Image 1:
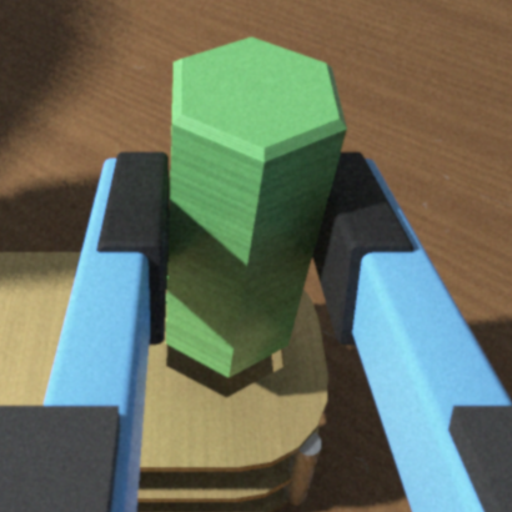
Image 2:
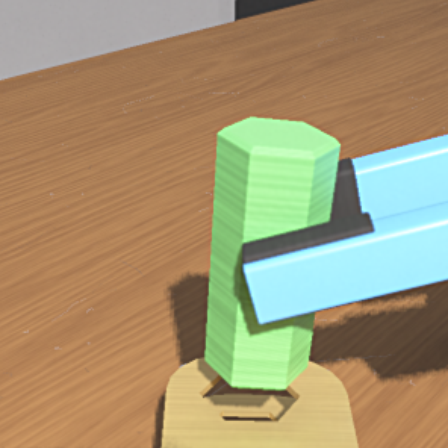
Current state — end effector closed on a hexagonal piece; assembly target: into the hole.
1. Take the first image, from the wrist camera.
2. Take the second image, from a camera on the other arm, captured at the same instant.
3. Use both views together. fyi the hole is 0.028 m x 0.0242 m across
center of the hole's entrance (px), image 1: (223, 336)
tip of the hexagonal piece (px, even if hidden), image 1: (225, 316)
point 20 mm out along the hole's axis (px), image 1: (227, 278)
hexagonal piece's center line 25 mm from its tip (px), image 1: (236, 239)
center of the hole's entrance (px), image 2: (250, 394)
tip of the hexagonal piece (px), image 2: (256, 367)
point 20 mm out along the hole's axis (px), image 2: (253, 330)
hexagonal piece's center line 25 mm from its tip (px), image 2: (265, 280)
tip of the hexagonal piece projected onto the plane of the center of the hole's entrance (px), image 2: (254, 395)
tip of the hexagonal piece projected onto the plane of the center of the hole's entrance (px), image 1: (223, 341)
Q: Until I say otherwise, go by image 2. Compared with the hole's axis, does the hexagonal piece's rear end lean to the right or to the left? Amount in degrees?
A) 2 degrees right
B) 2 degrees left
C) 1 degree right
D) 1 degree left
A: A
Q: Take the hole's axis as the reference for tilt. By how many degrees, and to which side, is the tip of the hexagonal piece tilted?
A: 2° to the left
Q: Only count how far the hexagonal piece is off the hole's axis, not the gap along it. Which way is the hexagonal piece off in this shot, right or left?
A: It's off to the right.
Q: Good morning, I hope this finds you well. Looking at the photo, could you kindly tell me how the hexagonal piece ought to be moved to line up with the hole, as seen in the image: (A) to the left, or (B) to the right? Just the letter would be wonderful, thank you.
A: A
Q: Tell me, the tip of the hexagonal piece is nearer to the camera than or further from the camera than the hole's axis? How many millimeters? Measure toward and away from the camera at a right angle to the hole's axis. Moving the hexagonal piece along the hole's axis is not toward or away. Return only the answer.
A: 0 mm
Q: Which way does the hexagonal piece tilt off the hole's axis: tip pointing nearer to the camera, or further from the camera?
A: nearer
